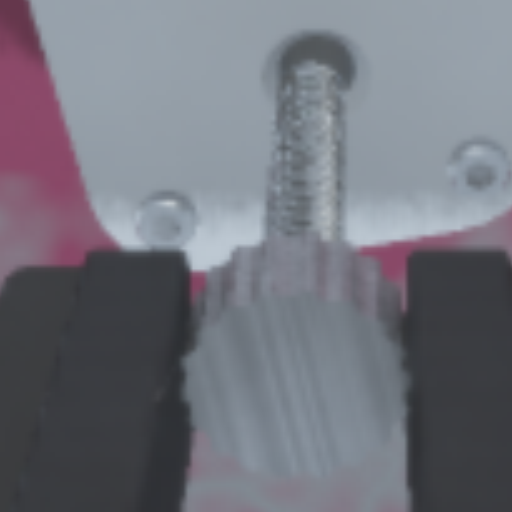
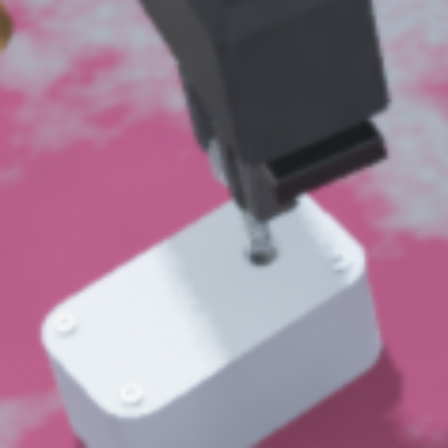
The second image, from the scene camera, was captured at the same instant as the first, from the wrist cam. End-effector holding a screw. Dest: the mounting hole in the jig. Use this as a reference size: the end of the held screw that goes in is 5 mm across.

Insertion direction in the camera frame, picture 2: [0.05, 0.73, 0.69]
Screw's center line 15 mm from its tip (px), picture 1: [304, 224]
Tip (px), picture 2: [261, 246]
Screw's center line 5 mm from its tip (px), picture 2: [257, 229]
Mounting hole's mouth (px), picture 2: [263, 251]
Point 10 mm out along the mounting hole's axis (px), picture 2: [255, 217]
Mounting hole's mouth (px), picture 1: [316, 78]
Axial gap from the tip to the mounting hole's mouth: 1.9 mm
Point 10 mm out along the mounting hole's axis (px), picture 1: [312, 158]
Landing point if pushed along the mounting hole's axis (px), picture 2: [263, 253]
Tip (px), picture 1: [311, 91]
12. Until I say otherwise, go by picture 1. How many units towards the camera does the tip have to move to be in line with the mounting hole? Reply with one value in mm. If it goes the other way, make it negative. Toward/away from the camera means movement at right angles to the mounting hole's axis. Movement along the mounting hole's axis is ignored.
-0.1
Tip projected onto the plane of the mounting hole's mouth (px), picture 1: [312, 77]
